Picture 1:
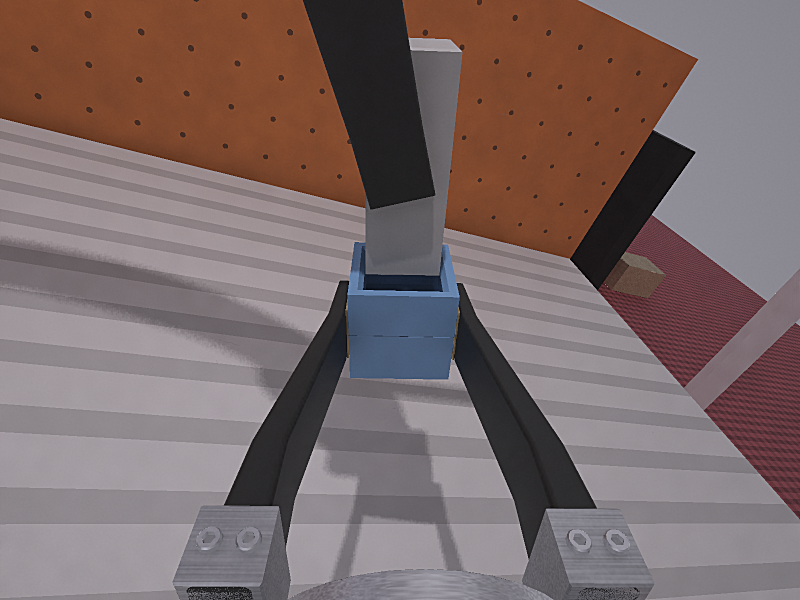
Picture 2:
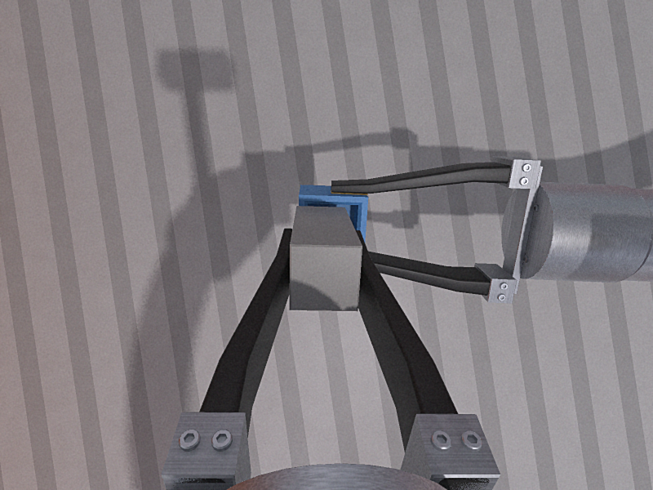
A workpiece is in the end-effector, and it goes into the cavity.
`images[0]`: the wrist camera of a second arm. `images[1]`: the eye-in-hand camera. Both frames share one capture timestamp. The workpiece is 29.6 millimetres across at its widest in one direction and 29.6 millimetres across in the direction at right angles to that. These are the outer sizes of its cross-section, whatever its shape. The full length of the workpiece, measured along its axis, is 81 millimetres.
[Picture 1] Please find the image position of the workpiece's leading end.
(401, 257)

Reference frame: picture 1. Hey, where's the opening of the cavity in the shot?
(402, 267)

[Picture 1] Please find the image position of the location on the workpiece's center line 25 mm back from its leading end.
(404, 203)

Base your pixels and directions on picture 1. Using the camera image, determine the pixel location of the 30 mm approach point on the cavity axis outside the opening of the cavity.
(405, 198)

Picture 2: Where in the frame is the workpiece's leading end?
(320, 229)

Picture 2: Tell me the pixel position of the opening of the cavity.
(332, 229)

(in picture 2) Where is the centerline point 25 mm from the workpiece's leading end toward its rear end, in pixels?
(321, 241)

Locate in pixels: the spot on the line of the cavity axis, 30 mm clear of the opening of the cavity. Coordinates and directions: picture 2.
(335, 243)

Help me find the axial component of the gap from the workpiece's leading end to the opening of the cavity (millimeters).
0.1

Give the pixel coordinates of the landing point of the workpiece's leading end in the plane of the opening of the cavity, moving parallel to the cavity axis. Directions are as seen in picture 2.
(320, 229)

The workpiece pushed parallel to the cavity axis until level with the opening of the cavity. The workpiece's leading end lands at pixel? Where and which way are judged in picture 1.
(401, 258)

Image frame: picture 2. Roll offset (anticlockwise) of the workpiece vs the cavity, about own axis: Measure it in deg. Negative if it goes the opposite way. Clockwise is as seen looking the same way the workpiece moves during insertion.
0

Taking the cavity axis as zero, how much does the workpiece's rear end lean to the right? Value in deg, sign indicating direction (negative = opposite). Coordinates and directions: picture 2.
0

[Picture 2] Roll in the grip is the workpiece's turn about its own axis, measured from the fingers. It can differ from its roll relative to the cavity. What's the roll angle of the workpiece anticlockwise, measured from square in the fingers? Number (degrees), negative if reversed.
0

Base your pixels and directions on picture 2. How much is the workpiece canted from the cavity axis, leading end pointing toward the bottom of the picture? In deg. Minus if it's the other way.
0
